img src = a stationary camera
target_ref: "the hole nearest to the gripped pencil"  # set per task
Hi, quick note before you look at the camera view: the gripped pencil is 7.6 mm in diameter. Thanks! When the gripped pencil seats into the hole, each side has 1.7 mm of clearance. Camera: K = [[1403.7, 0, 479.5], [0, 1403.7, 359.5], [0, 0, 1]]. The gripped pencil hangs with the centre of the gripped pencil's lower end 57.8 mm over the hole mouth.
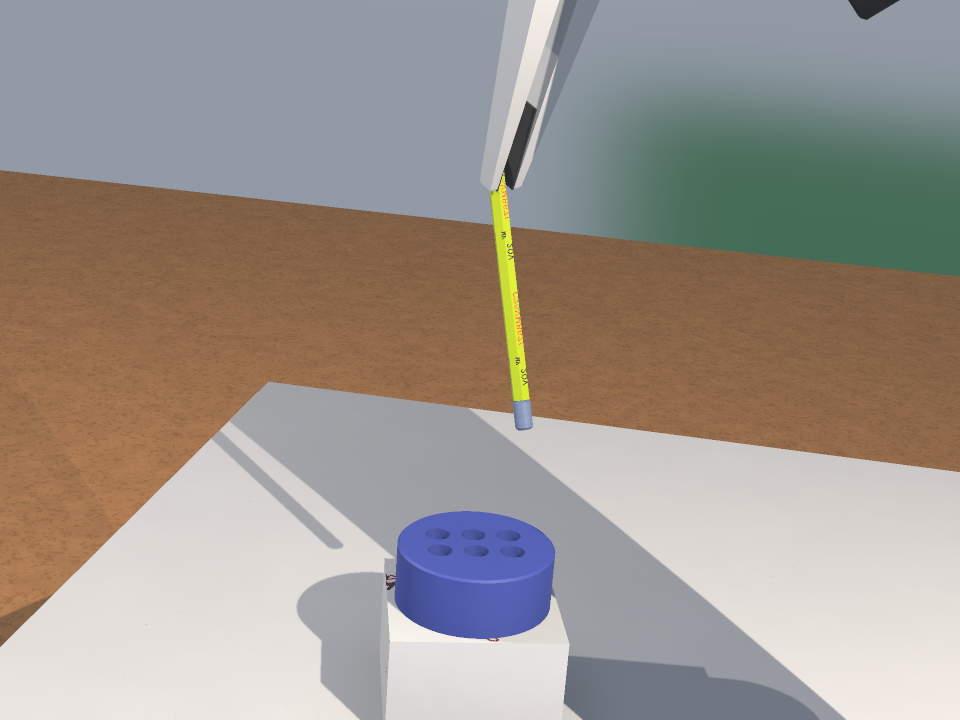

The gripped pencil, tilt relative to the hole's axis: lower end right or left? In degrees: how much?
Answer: right, 11.3°

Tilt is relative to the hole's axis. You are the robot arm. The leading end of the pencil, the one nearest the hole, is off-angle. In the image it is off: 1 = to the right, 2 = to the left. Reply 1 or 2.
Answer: 1

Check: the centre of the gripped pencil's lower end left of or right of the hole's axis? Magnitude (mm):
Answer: right, 0.6 mm

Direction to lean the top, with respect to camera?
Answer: Toward the camera.

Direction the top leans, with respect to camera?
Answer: Away from the camera.

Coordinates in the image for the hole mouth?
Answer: (512, 551)

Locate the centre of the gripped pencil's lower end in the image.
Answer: (524, 429)

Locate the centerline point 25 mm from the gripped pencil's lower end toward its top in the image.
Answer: (518, 371)

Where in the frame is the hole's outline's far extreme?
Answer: (513, 546)

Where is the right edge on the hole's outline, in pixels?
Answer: (525, 552)

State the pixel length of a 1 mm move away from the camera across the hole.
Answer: 1.0

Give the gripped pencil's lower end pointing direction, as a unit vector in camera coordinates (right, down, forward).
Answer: [0.11, 0.99, 0.06]

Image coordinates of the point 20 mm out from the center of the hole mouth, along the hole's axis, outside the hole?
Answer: (516, 510)

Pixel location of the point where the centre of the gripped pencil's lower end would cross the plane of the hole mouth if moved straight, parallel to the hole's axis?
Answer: (513, 551)

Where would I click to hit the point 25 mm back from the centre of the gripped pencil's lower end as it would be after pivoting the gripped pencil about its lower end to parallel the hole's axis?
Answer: (529, 374)
